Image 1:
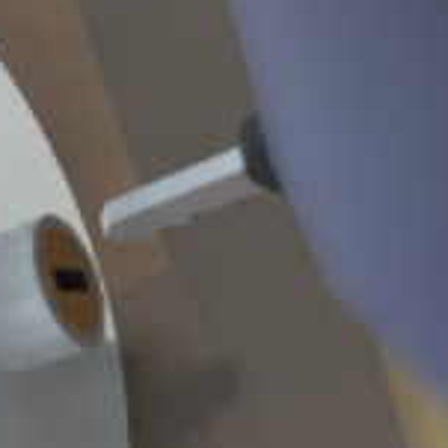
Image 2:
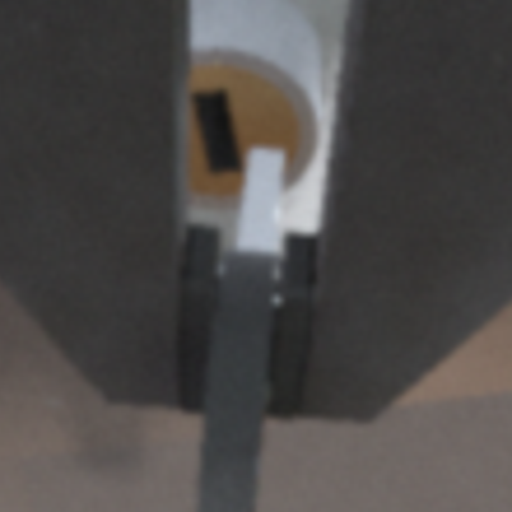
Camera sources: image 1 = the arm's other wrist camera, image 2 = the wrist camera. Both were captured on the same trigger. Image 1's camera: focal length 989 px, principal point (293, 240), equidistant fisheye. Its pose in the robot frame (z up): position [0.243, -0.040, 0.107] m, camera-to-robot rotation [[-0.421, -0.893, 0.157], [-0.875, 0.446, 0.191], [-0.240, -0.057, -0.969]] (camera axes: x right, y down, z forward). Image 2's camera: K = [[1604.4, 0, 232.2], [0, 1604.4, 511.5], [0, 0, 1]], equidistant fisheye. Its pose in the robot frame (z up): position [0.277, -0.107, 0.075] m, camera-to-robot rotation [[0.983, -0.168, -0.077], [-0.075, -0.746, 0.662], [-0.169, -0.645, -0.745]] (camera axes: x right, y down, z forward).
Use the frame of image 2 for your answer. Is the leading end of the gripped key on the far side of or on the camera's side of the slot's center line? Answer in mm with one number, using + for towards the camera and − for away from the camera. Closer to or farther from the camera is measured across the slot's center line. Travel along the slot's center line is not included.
0.7

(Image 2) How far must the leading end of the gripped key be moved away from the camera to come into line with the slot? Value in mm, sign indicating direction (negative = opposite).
0.7

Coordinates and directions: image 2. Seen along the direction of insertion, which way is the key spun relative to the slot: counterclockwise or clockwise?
It's spun clockwise.

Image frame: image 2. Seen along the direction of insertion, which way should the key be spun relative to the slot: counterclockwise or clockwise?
It should be spun counterclockwise.

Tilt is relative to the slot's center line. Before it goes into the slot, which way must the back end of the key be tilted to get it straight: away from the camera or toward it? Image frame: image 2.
The back end must be tilted 7.1° away from the camera.

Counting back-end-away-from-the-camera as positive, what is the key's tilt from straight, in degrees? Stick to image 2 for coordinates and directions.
-7.1 degrees

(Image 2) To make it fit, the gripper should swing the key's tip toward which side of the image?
Left

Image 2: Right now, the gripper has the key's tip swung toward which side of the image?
Right

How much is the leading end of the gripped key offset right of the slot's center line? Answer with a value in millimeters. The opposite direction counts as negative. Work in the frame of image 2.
4.6

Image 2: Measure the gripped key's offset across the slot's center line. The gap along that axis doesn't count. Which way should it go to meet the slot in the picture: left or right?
Left

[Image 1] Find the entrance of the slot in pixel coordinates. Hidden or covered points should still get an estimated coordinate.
(70, 280)

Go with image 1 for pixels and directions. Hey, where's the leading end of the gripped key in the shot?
(108, 229)

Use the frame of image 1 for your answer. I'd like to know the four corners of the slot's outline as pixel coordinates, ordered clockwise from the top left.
(50, 267), (83, 269), (89, 293), (57, 292)

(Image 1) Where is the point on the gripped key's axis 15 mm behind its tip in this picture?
(208, 188)

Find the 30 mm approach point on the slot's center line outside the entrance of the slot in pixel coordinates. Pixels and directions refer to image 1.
(284, 202)

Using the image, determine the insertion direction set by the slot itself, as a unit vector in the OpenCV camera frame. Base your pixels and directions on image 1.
[-0.92, 0.32, 0.21]

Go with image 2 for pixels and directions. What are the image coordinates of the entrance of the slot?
(217, 132)

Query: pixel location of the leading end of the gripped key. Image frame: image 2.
(266, 177)

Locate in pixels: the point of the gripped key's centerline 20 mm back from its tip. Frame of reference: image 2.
(249, 310)

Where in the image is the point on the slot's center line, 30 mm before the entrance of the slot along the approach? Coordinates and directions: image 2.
(193, 365)

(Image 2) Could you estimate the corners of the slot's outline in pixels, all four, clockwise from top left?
(190, 92), (226, 88), (244, 171), (209, 174)

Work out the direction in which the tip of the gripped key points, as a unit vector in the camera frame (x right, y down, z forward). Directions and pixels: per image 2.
[0.08, -0.67, 0.74]

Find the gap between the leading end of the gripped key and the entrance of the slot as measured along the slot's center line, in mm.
7.0

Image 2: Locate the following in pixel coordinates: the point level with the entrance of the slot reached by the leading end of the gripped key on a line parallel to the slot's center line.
(269, 129)

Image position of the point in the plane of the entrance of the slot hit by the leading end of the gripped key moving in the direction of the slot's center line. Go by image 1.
(62, 247)

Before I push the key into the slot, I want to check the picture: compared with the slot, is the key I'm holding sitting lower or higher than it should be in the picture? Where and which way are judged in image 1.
higher
